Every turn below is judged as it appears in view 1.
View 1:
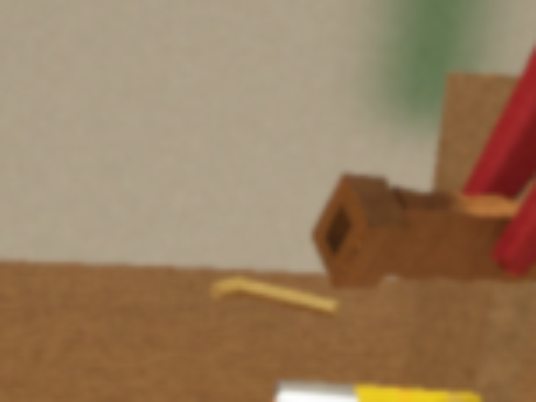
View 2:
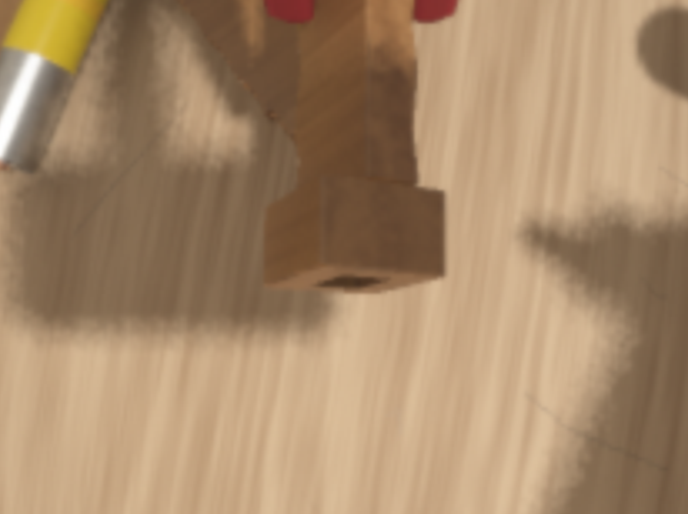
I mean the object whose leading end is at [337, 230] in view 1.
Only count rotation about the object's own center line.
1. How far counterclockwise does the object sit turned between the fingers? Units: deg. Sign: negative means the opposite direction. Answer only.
-27

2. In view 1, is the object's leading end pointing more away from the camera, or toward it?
Toward
